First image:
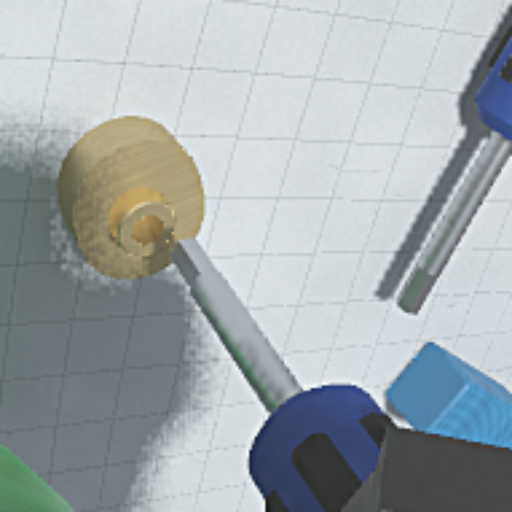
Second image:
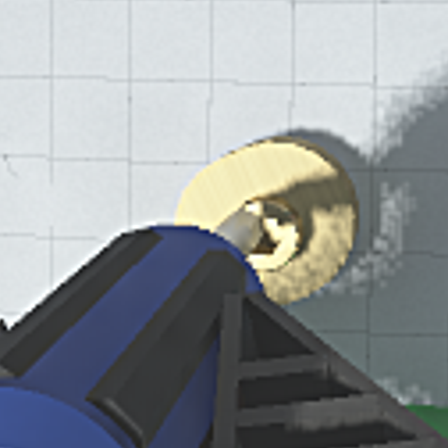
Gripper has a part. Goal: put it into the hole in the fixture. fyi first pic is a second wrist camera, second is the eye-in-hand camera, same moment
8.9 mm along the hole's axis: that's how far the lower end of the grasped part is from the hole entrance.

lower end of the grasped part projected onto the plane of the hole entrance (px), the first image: (164, 222)

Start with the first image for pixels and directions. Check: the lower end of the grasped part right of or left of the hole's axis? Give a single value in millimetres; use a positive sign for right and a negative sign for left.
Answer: 2.9

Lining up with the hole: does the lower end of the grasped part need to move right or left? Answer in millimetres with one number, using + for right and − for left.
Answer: -2.9
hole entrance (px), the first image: (147, 230)
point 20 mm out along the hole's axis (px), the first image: (195, 297)
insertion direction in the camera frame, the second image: [0.13, -0.03, 0.99]
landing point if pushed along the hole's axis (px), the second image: (253, 216)

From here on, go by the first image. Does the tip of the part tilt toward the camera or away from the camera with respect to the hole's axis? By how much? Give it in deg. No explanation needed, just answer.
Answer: away, 1°

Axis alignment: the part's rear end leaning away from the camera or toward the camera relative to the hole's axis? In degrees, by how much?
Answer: toward, 1°

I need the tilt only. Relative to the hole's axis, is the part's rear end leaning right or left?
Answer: left
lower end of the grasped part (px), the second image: (243, 226)
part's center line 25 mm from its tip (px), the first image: (247, 345)
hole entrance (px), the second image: (262, 236)
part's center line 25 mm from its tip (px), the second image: (212, 268)
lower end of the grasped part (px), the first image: (185, 251)

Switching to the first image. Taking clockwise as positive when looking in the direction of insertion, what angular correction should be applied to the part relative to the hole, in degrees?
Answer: -17°

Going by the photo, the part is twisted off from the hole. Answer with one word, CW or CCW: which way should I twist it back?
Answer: CCW

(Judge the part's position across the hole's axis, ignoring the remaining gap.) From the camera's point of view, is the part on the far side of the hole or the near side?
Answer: The far side
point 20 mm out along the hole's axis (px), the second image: (239, 262)
